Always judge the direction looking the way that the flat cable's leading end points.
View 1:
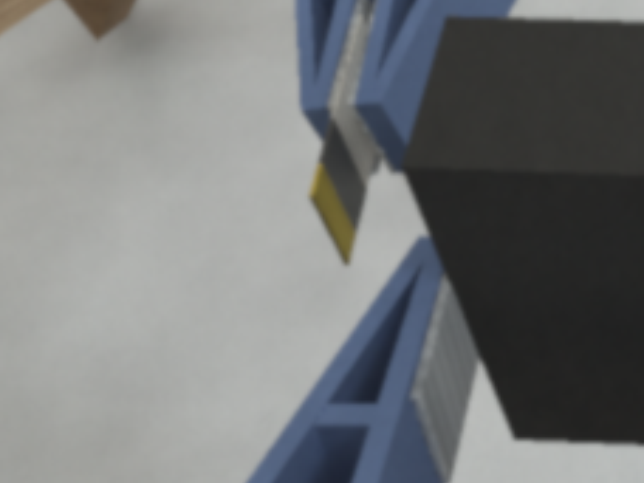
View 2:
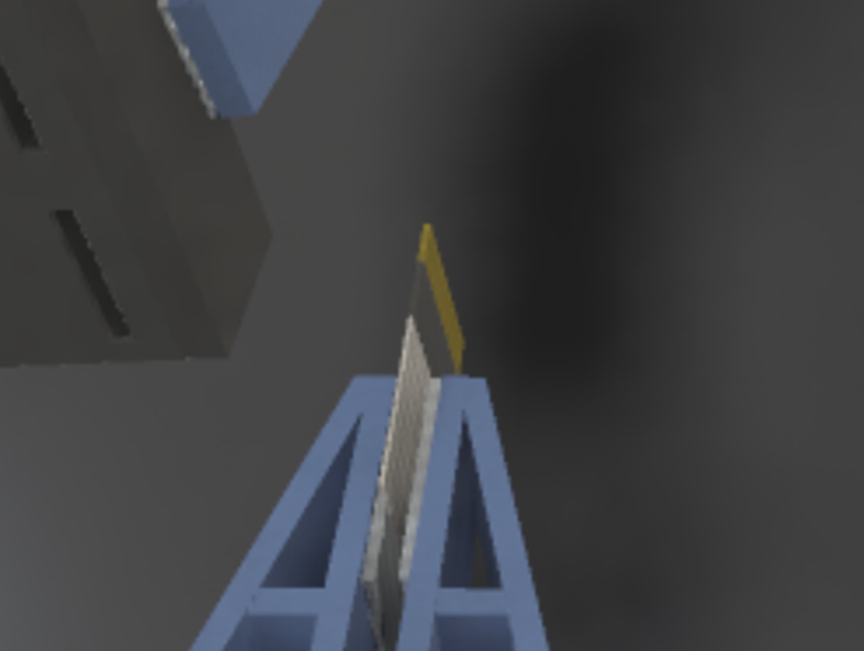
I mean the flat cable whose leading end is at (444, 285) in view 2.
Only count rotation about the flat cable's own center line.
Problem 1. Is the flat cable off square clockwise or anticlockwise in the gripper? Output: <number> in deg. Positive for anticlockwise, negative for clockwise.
7.1
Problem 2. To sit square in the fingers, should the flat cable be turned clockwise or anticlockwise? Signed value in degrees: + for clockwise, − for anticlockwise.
7.1
